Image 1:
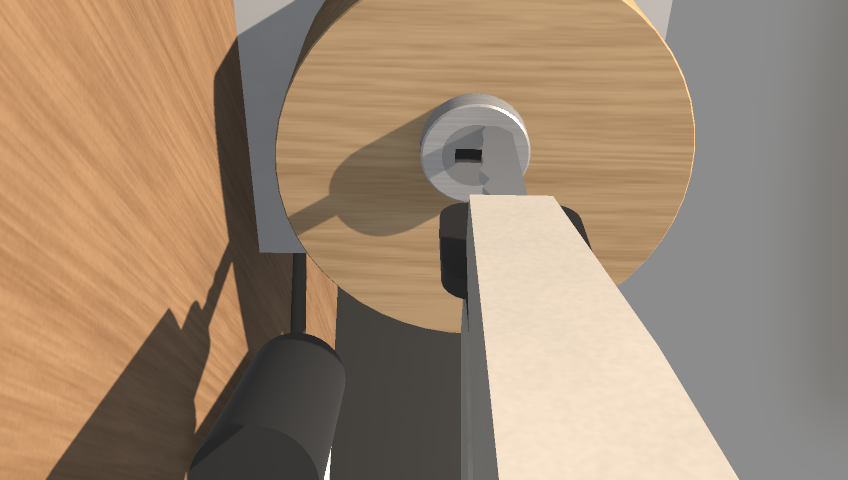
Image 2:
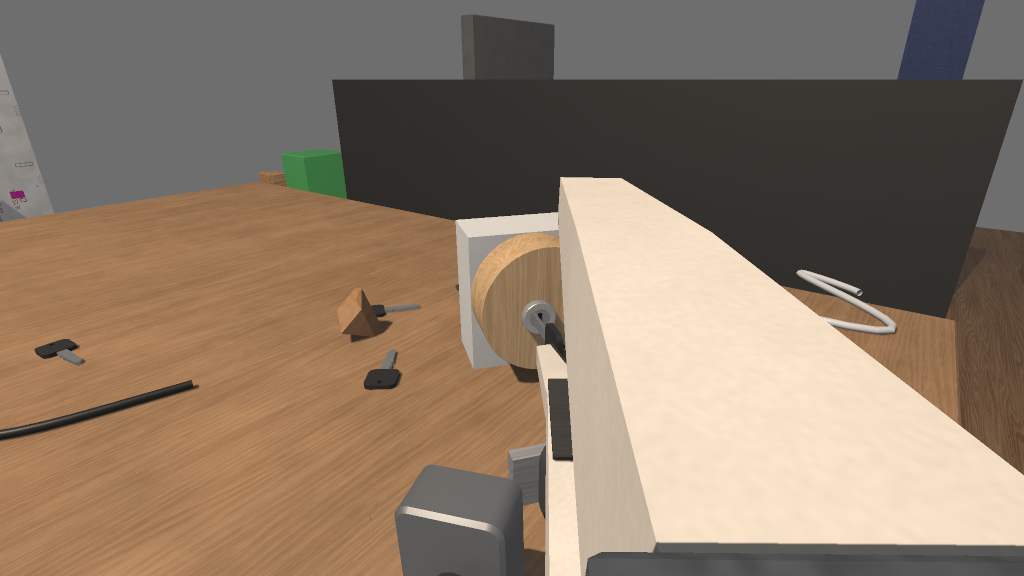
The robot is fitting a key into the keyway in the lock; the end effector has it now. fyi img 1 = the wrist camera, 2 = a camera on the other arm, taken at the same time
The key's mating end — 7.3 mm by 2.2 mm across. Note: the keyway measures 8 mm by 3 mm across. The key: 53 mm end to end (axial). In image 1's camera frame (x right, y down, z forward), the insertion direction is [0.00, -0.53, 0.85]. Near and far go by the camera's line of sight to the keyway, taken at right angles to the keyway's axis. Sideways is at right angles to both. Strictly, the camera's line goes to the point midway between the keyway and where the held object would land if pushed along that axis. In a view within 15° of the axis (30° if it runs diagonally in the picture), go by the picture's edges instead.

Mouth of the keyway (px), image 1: (475, 156)
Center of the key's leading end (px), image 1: (491, 131)
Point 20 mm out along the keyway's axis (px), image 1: (482, 207)
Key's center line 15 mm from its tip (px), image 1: (498, 166)
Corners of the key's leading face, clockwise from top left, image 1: (486, 125), (497, 126), (496, 136), (485, 136)
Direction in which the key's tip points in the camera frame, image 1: [0.00, -0.52, 0.85]
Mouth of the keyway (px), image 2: (540, 318)
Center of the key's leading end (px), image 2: (532, 316)
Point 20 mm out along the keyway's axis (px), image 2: (550, 332)
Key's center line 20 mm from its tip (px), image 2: (541, 329)
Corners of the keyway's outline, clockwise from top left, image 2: (537, 313), (542, 312), (542, 324), (537, 324)
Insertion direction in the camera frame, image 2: [-0.28, -0.36, 0.89]
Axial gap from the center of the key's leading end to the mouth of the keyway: 0.2 mm
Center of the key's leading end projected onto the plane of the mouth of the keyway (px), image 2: (531, 315)
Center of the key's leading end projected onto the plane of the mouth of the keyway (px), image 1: (491, 130)
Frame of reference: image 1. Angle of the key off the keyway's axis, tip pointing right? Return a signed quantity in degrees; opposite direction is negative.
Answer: 0
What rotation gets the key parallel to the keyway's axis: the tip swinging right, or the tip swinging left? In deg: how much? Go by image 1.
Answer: 0°
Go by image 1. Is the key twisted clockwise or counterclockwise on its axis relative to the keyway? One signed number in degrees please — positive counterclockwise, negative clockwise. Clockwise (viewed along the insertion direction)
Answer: 0
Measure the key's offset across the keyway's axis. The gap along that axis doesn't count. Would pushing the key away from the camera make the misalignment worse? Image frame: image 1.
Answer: No
